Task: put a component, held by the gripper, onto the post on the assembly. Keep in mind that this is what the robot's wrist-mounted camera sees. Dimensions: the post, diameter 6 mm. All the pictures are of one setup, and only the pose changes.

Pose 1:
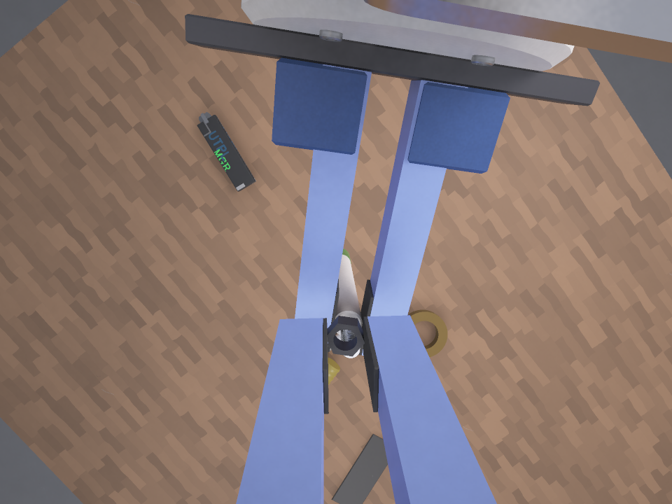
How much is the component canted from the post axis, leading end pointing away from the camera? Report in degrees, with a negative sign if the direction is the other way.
2
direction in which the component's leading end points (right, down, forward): [0.05, -0.28, 0.96]

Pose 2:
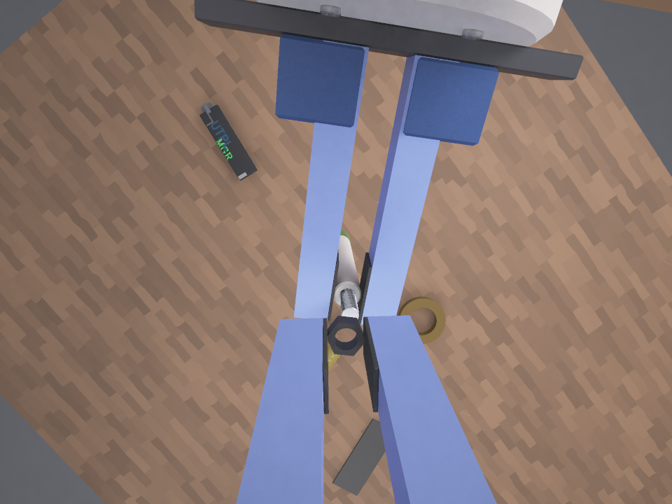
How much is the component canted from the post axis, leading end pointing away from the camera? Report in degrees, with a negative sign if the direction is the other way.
6
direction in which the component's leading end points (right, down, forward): [-0.03, -0.21, 0.98]

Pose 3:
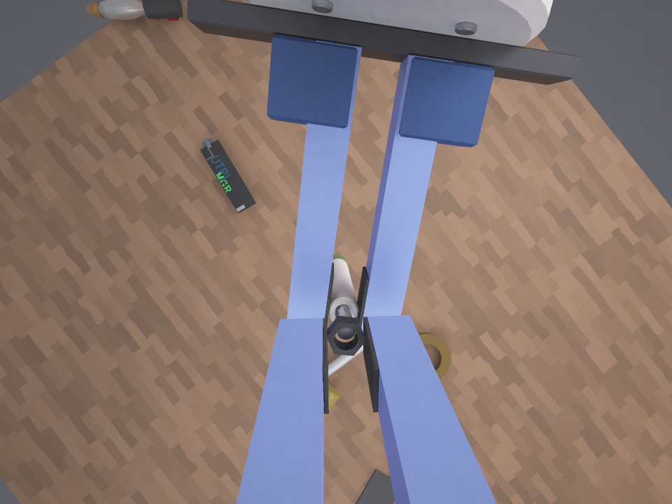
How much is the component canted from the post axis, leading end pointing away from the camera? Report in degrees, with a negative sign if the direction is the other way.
0
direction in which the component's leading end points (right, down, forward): [-0.03, -0.19, 0.98]
